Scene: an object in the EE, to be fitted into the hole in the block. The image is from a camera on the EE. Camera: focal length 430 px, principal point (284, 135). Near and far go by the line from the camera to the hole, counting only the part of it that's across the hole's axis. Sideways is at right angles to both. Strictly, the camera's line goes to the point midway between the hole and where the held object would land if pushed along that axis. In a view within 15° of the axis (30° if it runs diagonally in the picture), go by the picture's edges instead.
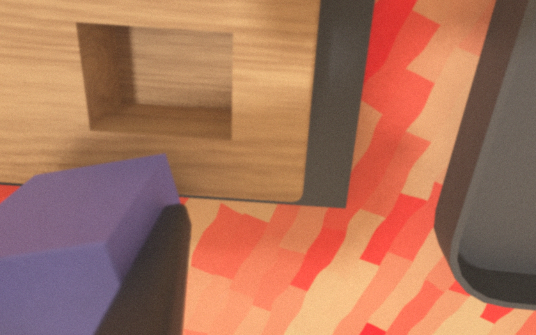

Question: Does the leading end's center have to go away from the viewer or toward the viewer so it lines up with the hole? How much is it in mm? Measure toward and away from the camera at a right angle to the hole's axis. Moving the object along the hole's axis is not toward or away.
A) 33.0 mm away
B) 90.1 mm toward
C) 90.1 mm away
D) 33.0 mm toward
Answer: D
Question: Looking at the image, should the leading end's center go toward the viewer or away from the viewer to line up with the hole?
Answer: Toward
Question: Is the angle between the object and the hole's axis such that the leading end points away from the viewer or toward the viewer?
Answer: Away
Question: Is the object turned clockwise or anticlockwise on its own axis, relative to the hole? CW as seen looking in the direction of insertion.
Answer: Anticlockwise
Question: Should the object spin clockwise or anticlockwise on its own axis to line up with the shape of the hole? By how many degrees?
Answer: 14° clockwise
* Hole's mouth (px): (157, 84)
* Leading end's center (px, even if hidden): (116, 206)
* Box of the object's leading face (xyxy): [38, 154, 189, 253]
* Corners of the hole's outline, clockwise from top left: (75, 21), (233, 32), (231, 140), (90, 130)
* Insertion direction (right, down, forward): [0.03, -0.40, 0.92]
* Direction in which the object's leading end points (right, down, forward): [0.01, -0.36, 0.93]
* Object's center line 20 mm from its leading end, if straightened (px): (82, 254)
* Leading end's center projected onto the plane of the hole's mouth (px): (125, 192)
